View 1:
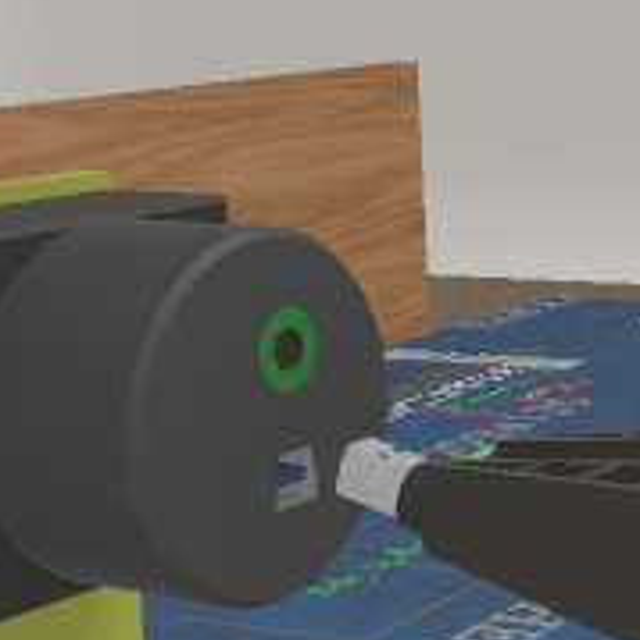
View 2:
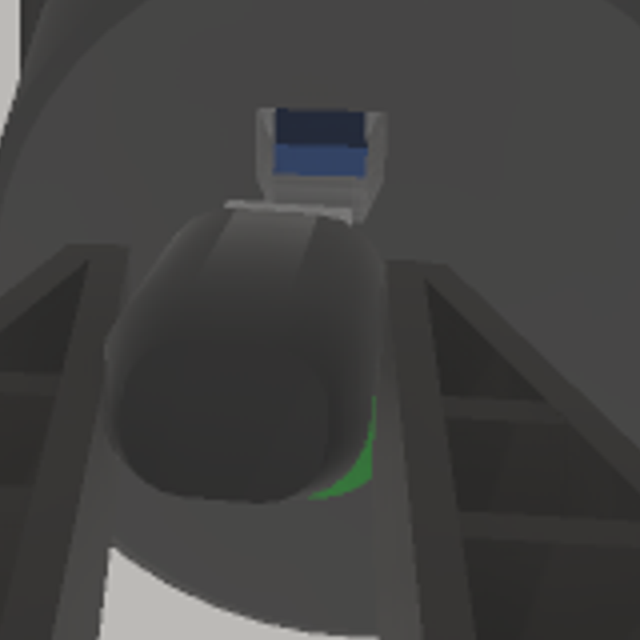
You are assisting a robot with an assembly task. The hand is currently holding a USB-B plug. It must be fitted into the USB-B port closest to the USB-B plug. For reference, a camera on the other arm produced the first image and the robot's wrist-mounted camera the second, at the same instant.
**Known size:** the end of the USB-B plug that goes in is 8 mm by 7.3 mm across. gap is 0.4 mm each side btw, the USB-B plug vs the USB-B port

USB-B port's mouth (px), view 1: x=296, y=477
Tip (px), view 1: x=354, y=463
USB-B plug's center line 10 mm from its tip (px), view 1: x=410, y=485
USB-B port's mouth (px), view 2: x=320, y=165
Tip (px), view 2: x=287, y=260
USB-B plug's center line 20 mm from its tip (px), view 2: x=262, y=322
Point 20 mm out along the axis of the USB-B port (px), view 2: x=321, y=296
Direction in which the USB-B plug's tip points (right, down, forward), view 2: [0.10, -0.01, 0.99]
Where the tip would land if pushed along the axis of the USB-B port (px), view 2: x=288, y=200
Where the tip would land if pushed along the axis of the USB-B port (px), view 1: x=304, y=457

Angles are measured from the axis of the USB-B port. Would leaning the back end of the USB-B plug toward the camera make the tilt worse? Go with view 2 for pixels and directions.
Yes

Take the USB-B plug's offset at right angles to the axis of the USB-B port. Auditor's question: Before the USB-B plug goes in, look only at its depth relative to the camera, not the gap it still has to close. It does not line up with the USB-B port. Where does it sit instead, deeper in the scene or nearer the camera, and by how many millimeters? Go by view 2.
Deeper in the scene, 3 mm

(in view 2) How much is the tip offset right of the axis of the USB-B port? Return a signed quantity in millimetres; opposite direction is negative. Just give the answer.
-2

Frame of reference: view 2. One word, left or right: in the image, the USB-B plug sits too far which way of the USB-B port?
left

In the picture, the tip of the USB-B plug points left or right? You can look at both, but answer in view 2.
right

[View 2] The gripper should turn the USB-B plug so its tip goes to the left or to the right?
So the tip goes to the left.
